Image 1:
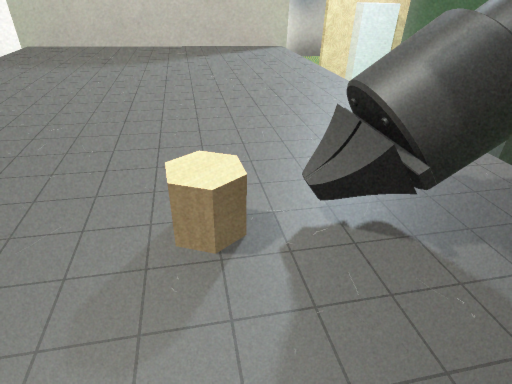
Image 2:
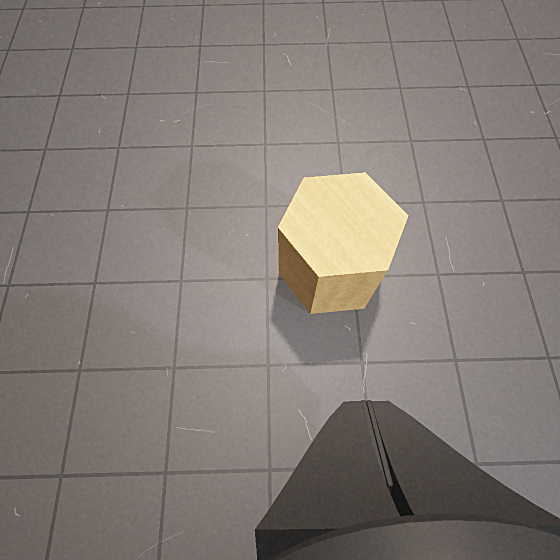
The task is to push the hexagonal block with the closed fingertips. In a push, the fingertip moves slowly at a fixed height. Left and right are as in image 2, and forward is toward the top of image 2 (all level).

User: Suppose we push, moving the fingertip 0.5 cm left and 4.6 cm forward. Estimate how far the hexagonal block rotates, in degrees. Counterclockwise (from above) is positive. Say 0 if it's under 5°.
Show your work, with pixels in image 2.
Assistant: The push goes from (363, 414) to (340, 280).
In image 2, it goes mostly up.
The center of mass is at (336, 247).
The push's line passes through the center of mass.
Pushing up, through the center of mass, slides it with almost no turn.
Answer: 0
